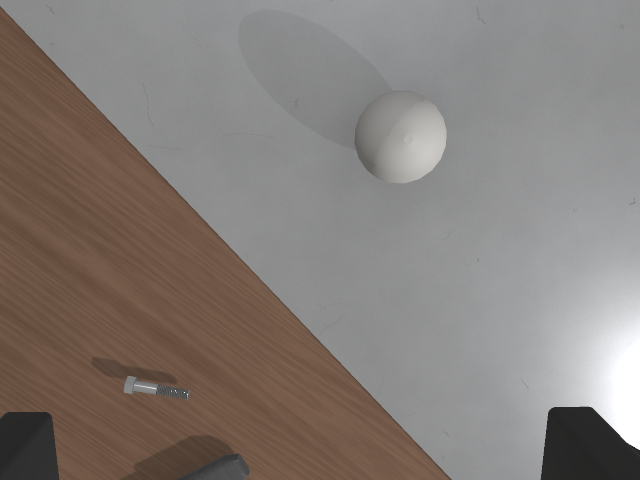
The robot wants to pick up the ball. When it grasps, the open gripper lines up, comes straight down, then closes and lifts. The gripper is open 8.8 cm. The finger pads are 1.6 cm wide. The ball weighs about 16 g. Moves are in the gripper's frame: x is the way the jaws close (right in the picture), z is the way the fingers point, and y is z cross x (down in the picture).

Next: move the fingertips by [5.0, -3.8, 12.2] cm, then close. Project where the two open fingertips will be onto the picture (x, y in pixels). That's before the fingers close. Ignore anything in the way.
[318, 174] and [543, 174]

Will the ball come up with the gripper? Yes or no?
No
